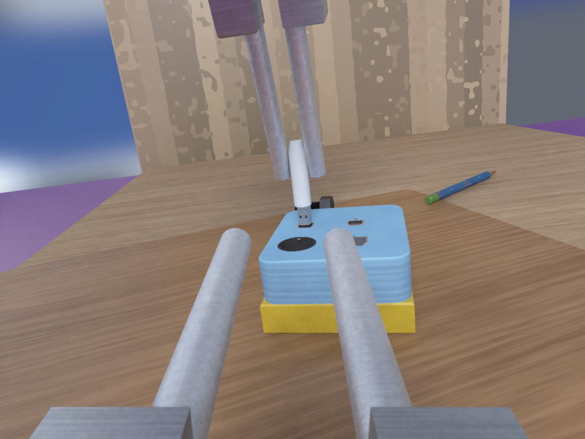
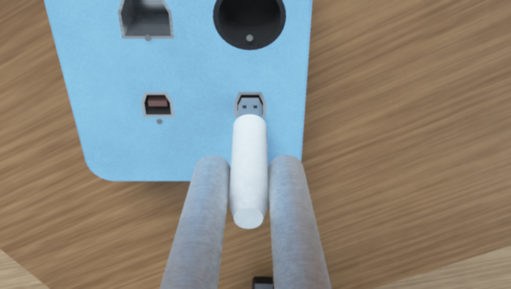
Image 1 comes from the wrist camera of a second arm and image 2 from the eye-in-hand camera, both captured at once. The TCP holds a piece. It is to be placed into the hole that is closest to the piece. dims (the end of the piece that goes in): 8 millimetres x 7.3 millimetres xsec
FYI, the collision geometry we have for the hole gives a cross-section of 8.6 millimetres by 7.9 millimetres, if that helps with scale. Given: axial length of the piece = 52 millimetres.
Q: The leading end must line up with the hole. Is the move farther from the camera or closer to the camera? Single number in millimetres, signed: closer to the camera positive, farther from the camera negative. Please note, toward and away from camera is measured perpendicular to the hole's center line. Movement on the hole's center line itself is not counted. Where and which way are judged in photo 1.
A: 0.1

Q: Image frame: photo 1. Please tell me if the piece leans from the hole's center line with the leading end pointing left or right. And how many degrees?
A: 0°
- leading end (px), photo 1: (305, 223)
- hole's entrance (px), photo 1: (305, 225)
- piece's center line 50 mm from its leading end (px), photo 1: (296, 144)
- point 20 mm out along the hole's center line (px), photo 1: (301, 194)
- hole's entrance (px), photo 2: (250, 104)
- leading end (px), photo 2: (250, 106)
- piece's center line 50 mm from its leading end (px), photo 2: (248, 212)
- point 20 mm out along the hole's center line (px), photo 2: (249, 140)
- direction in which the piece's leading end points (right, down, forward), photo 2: [0.00, -0.61, 0.80]
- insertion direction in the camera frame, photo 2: [0.00, -0.61, 0.80]
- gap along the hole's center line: 1.2 mm
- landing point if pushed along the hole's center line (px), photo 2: (250, 104)
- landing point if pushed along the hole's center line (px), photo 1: (305, 225)

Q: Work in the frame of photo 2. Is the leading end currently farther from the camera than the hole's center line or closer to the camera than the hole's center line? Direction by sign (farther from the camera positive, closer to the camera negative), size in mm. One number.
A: 0.1
